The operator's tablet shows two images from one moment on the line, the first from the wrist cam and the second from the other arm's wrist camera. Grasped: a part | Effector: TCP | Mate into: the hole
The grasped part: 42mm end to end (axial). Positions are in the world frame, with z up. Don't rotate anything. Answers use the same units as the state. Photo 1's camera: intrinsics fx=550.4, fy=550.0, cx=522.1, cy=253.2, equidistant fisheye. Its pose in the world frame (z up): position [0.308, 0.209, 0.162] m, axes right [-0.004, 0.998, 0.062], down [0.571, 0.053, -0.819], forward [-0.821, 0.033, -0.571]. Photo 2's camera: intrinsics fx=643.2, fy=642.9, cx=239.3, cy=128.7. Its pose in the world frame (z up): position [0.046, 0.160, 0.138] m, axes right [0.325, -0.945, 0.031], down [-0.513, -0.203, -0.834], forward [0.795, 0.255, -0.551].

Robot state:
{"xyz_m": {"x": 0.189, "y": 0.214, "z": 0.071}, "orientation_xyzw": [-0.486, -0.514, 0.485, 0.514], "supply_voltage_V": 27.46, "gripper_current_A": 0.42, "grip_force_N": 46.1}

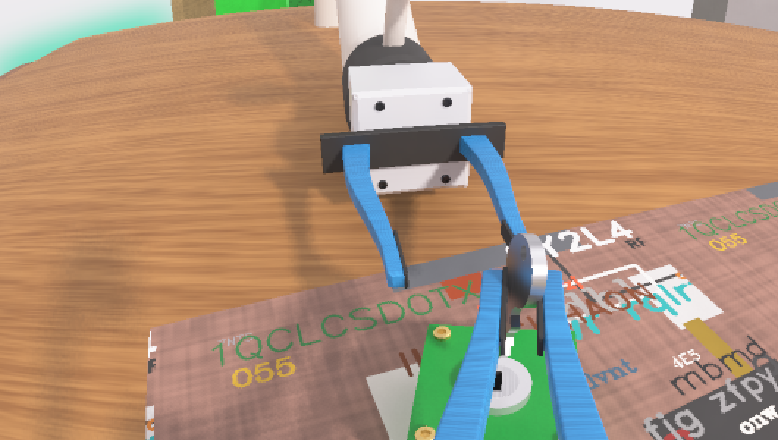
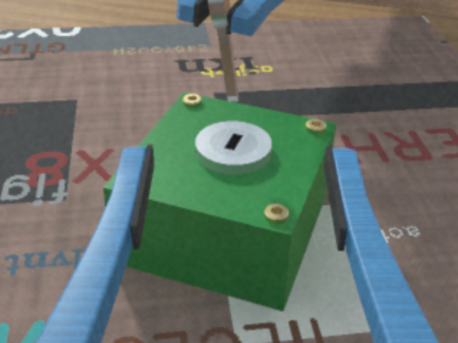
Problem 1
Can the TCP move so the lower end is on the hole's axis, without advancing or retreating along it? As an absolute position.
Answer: {"x": 0.187, "y": 0.213, "z": 0.071}
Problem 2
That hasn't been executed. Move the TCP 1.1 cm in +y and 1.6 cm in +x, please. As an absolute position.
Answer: {"x": 0.205, "y": 0.225, "z": 0.071}
